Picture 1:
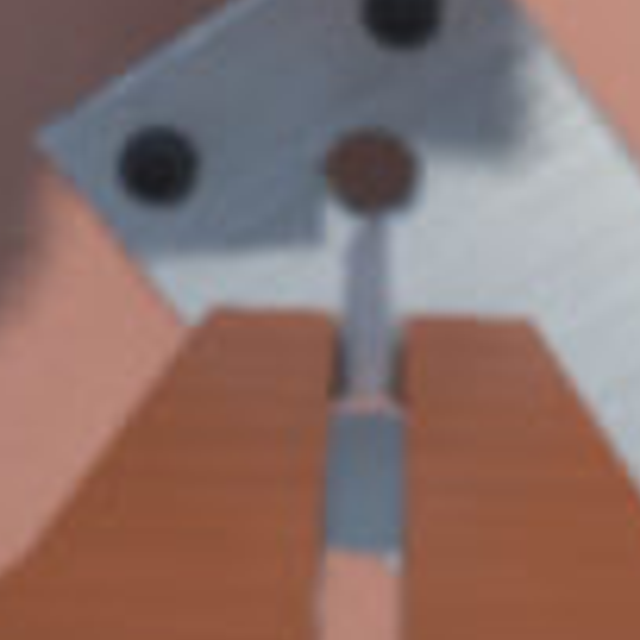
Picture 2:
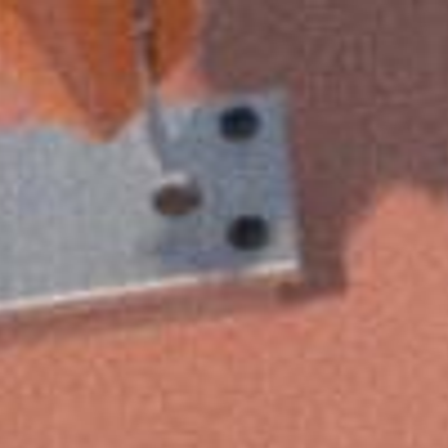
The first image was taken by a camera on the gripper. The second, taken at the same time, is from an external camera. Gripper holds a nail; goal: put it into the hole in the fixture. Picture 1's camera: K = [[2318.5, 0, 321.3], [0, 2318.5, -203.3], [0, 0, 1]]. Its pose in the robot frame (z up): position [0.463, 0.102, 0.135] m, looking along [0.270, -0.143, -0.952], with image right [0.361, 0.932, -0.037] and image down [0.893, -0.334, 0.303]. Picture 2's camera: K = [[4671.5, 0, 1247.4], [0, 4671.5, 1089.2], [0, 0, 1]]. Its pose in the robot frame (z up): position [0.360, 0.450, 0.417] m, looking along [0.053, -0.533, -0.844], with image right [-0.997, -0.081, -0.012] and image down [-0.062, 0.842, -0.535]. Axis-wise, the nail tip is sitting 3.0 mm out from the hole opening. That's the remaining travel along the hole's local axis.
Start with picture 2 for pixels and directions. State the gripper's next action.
It's lined up and straight, so push it straight in.
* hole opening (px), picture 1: (369, 179)
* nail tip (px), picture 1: (375, 212)
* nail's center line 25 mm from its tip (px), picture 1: (365, 455)
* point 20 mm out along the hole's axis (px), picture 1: (362, 356)
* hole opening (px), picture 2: (176, 195)
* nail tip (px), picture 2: (164, 178)
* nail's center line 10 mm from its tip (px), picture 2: (146, 117)
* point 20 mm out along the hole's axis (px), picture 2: (140, 73)
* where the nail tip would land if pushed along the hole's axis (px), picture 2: (169, 196)
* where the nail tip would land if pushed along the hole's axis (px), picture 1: (376, 188)
